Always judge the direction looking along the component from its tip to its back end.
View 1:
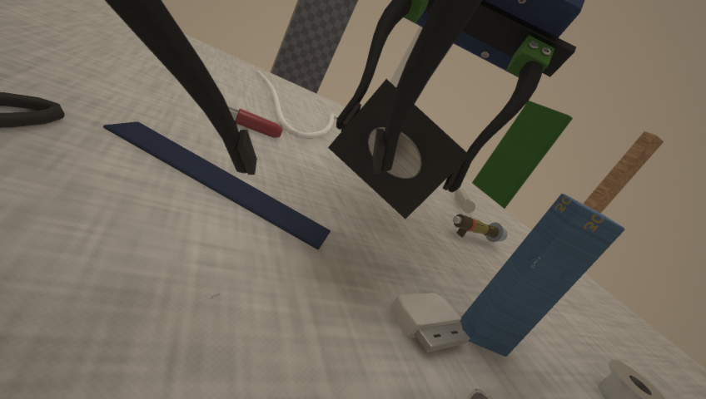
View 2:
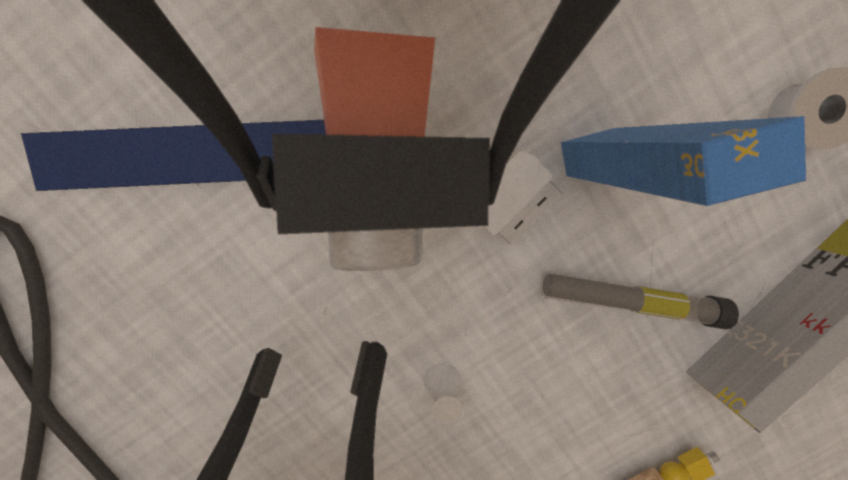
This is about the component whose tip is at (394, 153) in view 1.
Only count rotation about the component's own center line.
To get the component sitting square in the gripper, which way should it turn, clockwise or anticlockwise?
Anticlockwise
